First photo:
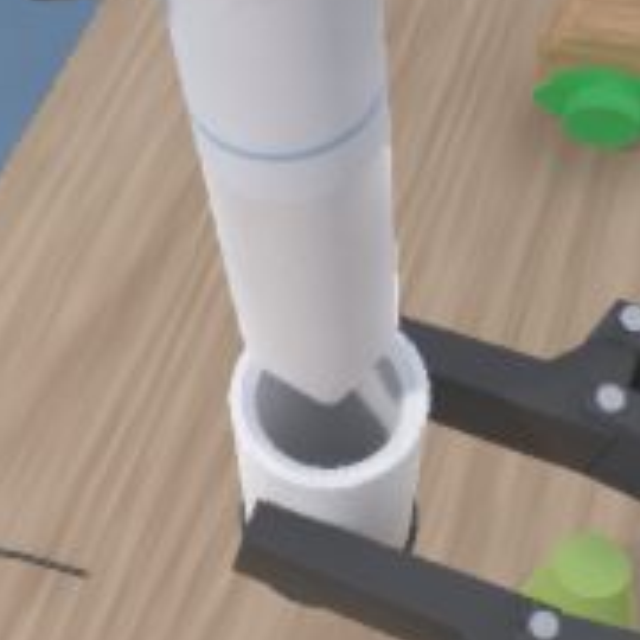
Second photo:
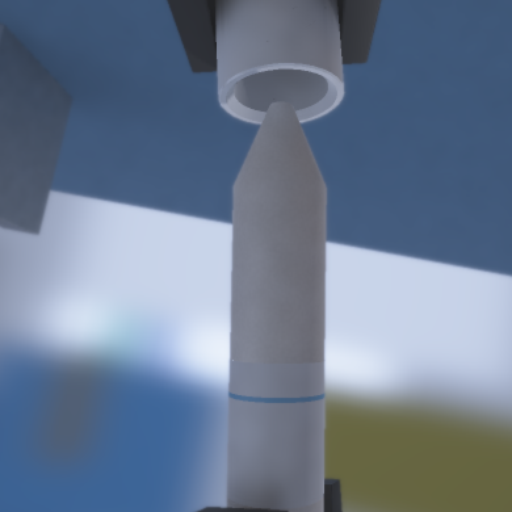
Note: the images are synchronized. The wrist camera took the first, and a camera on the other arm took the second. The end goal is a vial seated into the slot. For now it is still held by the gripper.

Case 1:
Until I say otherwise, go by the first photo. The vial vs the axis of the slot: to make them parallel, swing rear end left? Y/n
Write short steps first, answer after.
Tip at (329, 387)
50 mm back along its center line: (299, 181)
If it were straight, that would be at (330, 215)
The difference has a component of 30.9 px left
At about 8.28 px/mm, that's 30.9 / 8.28 = 3.7 mm
Its rear end leans asin(3.7 / 50) = 4° that way, so its tip points right
Final answer: no
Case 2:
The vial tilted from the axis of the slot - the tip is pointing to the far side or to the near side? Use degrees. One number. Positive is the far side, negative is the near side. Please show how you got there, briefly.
If it were straight, the vial would be seen about 24° from end-on
It's seen about 30° from end-on
Its rear end leans 30 - 24 = 6° to the far side, so its tip points to the near side
Final answer: -6
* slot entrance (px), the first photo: (329, 393)
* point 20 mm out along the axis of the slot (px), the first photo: (329, 335)
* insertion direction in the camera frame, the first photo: [0.05, 0.30, 0.95]
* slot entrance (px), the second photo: (281, 98)
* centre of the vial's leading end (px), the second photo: (281, 106)
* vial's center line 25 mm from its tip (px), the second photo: (279, 208)
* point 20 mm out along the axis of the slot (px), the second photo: (286, 177)
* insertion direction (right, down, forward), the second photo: [-0.06, -0.98, 0.17]
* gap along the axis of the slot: 1.9 mm
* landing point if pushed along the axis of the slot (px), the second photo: (280, 98)
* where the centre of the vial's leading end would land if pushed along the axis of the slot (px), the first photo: (329, 392)
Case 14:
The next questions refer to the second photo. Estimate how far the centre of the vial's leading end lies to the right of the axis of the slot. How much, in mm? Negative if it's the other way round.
-0.2
